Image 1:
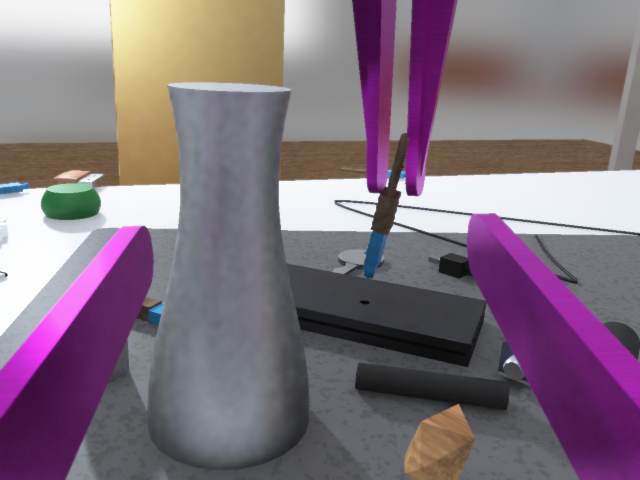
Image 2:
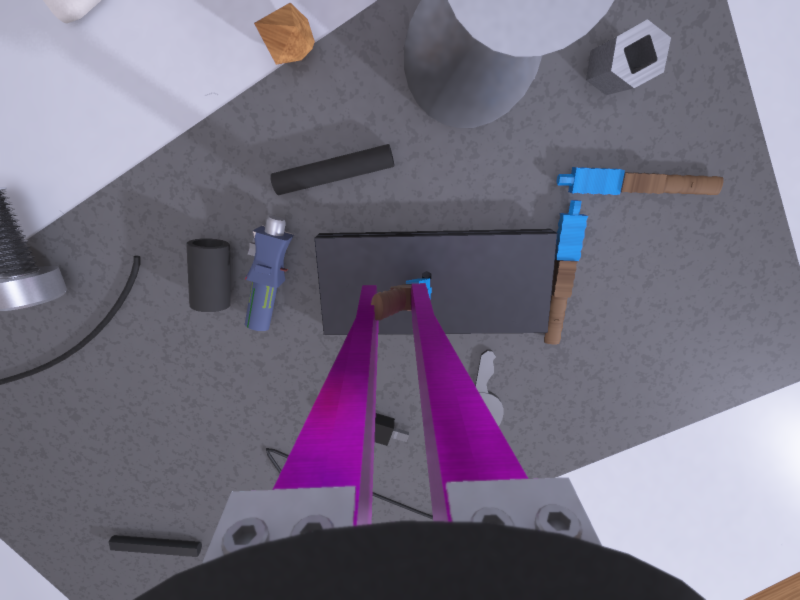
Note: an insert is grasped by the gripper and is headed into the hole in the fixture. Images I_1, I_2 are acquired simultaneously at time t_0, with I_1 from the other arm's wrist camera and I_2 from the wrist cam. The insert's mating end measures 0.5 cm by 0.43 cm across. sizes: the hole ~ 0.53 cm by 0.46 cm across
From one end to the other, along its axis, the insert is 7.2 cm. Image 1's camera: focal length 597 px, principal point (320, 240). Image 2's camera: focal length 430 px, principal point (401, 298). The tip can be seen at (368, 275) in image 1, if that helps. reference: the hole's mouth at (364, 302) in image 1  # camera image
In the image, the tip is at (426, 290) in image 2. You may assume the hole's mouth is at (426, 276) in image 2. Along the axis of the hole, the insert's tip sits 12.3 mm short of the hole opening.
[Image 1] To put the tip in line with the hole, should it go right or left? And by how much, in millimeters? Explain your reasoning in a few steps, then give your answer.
Tip at (368, 275), hole at (364, 302)
Gap along the axis ≈ 12.3 mm
Pushed straight in, it lands at (367, 300)
Its miss has a component of 2.2 px right
Scale that way ≈ 2.15 px/mm
Offset = 2.2 / 2.15 = 1.0 mm
Final answer: Left, 1.0 mm
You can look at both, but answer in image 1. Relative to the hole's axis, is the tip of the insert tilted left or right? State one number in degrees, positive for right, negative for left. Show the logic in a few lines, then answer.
Tip at (368, 275)
50 mm back along its center line: (393, 183)
If it were straight, that would be at (377, 168)
The difference has a component of 16.5 px right
At about 2.36 px/mm, that's 16.5 / 2.36 = 7.0 mm
Its back end leans asin(7.0 / 50) = 8° that way, so its tip points left
Final answer: -8
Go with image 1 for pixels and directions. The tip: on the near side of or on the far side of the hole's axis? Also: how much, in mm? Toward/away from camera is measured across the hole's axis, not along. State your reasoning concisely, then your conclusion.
Image 1: tip at (368, 275), hole at (364, 302)
Image 2: tip at (426, 290), hole at (426, 276)
Let g be the gap along the axis, d the offset away from image 1's camera, and s the offset to the right in image 1
s ≈ 1.0 mm
In image 1 it looks 12.3 mm out along the axis: 0.92 g + 0.4 d = 12.3
In image 2 it looks 6.3 mm out along the axis: 0.29 g + 0.93 d + 0.21 s = 6.3
Solving: g = 12.2 mm, d = 2.8 mm
Final answer: Far side, 2.8 mm
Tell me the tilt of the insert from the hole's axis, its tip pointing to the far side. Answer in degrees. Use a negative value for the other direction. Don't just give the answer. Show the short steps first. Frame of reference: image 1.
If it were straight, the insert would be seen about 69° from end-on
It's seen about 52° from end-on
Its back end leans 69 - 52 = 17° to the near side, so its tip points to the far side
Final answer: 17
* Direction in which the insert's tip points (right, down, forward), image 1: [-0.15, 0.80, 0.58]
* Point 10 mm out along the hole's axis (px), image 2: (427, 282)
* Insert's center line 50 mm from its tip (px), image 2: (396, 300)
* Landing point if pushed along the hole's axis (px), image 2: (426, 281)
